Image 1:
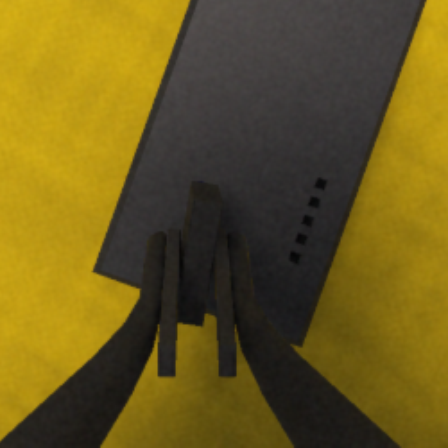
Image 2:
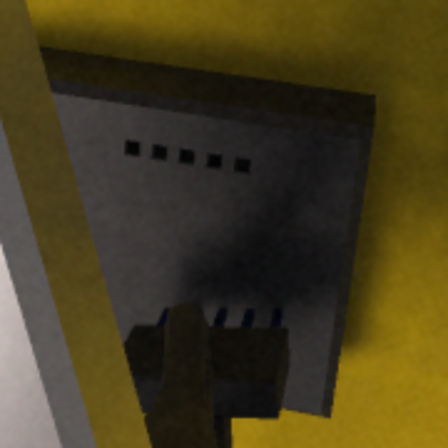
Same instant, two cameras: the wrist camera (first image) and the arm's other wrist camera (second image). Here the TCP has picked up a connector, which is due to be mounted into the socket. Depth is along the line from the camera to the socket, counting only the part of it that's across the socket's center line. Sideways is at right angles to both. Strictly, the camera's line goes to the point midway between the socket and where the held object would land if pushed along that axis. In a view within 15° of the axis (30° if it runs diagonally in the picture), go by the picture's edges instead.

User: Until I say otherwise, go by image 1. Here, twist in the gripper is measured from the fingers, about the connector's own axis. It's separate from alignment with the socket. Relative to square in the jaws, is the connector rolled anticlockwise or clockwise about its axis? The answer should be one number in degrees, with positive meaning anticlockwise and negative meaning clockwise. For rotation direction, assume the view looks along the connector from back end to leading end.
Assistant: -10
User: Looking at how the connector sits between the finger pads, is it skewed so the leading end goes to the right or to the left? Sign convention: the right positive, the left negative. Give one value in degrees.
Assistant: -2
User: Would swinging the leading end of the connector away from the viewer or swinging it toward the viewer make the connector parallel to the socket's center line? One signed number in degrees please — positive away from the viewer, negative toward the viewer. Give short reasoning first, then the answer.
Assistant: If it were straight, the connector would be seen about 16° from end-on
It's seen about 16° from end-on
Its back end leans 16 - 16 = 0°
Answer: 0
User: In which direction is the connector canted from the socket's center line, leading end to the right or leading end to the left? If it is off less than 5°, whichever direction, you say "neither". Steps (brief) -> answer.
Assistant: Leading end at x=193, y=223
20 mm back along its center line: x=198, y=261
If it were straight, that would be at x=192, y=260
The difference has a component of 4.8 px to the right
At about 6.7 px/mm, that's 4.8 / 6.7 = 0.7 mm
Its back end leans asin(0.7 / 20) = 2° that way, so its leading end points to the left
Answer: neither
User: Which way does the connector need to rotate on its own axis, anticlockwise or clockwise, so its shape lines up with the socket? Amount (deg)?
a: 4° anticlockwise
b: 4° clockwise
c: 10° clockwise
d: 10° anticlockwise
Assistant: c
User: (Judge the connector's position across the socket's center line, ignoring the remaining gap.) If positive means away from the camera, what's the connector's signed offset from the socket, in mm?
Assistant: -5.4 mm
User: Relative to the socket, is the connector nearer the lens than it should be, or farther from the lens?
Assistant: Nearer
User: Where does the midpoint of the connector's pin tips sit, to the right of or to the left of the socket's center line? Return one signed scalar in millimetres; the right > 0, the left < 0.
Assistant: -19.7
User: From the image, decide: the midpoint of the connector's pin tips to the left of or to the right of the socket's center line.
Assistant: Left
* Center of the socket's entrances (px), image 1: x=308, y=221
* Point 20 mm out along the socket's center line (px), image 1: x=328, y=257
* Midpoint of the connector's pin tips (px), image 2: x=223, y=311
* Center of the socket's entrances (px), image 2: x=186, y=157
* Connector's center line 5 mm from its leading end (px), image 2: x=216, y=329
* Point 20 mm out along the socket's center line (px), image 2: x=149, y=219
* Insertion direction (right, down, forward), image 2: [0.19, -0.23, 0.96]
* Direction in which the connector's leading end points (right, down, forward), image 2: [0.19, -0.19, 0.96]
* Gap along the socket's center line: 1.4 mm
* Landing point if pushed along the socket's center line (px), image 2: x=225, y=306
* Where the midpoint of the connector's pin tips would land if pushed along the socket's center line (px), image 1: x=193, y=220
